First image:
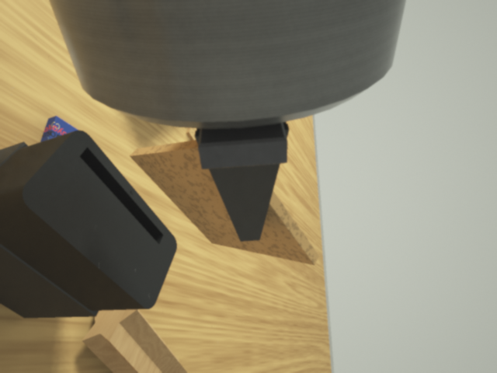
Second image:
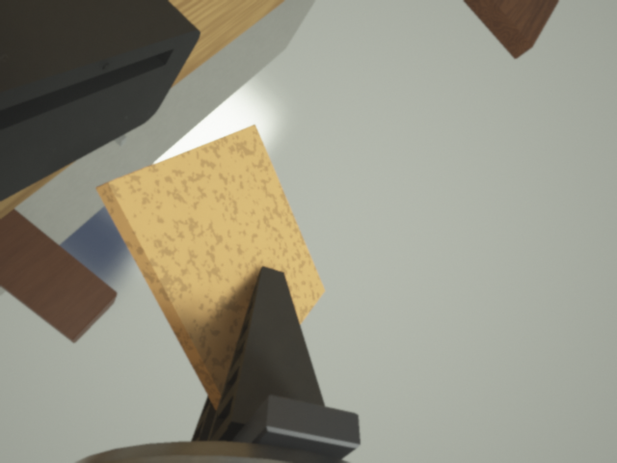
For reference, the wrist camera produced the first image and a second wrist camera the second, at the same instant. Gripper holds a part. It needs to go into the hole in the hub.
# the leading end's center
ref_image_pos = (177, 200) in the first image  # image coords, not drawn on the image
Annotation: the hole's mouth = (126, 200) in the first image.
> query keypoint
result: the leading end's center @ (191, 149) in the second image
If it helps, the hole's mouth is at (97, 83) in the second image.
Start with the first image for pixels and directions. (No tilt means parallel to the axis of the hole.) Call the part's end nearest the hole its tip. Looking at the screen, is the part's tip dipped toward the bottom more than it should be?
No
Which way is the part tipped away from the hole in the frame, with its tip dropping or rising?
rising
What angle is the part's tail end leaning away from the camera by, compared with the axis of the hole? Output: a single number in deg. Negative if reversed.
-24
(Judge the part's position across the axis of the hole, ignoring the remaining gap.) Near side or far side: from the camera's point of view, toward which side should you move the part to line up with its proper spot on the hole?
Near side
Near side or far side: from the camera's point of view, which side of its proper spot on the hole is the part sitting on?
Far side
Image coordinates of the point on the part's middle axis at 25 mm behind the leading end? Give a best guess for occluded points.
(207, 202)
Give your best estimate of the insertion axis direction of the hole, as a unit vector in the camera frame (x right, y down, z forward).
[-0.90, 0.17, 0.40]
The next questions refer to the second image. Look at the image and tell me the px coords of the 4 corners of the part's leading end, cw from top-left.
(95, 187), (107, 182), (255, 123), (244, 128)
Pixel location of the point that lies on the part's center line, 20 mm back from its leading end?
(220, 212)
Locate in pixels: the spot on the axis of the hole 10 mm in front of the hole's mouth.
(127, 110)
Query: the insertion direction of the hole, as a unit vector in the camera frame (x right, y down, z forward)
[-0.72, -0.67, -0.16]
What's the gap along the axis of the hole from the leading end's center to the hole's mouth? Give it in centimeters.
2.80 cm
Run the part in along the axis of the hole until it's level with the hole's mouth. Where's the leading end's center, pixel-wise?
(113, 77)
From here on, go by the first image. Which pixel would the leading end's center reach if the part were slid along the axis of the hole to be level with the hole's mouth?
(133, 208)
